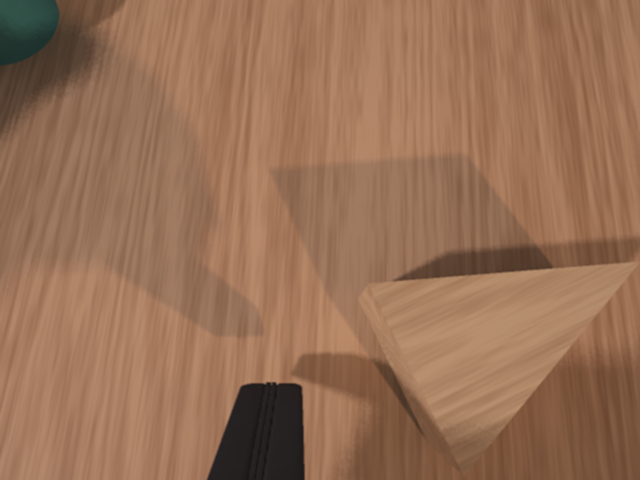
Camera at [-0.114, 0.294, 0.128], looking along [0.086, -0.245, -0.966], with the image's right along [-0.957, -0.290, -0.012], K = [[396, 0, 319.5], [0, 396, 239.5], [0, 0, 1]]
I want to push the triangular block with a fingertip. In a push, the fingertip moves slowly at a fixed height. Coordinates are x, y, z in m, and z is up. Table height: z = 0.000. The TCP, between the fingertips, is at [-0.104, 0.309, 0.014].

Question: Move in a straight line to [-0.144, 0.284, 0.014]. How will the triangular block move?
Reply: It slides along with almost no turn.

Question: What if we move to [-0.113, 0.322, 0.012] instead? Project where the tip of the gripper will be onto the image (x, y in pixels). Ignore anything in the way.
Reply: [288, 448]

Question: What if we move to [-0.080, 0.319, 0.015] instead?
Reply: [174, 402]

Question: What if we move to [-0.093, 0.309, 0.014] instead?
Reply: [233, 377]
